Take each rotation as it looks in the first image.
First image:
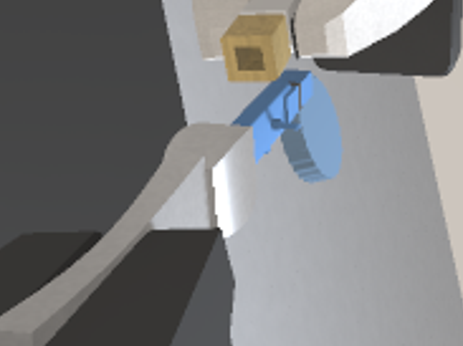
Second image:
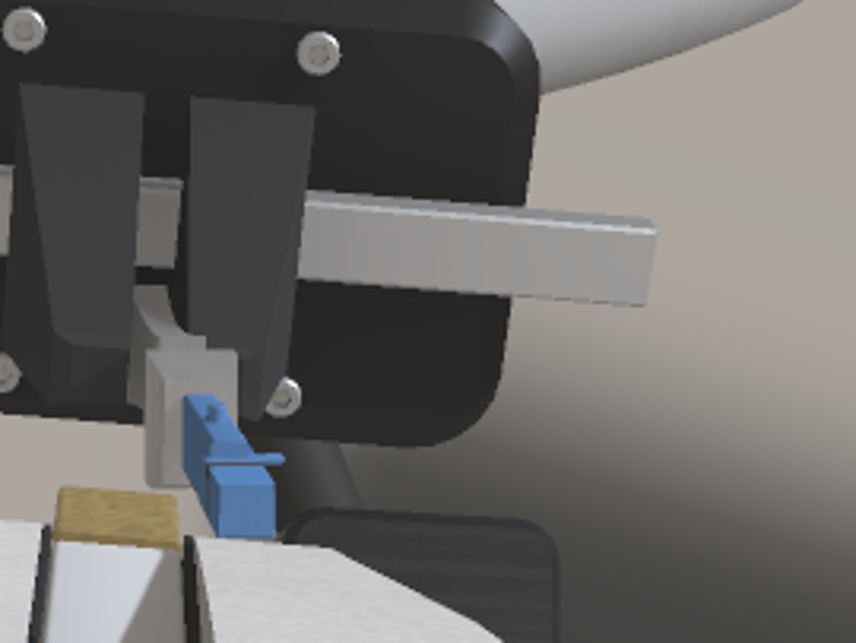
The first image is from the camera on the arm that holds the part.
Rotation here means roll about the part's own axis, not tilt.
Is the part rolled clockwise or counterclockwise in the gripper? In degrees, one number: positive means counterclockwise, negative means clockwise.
-4.5

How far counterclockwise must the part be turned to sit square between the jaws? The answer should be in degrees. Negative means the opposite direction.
4.5
